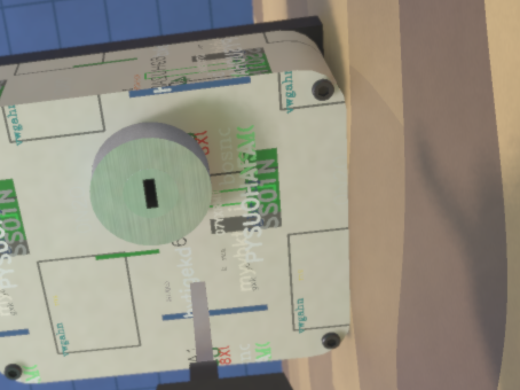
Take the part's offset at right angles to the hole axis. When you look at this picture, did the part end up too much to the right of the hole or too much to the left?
right
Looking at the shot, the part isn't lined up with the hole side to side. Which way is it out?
Right
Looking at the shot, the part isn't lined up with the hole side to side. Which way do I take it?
Left
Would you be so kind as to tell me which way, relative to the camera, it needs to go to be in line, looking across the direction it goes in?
Away from the camera
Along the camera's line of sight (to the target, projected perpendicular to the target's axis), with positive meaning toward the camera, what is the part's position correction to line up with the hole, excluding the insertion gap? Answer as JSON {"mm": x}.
{"mm": -19}
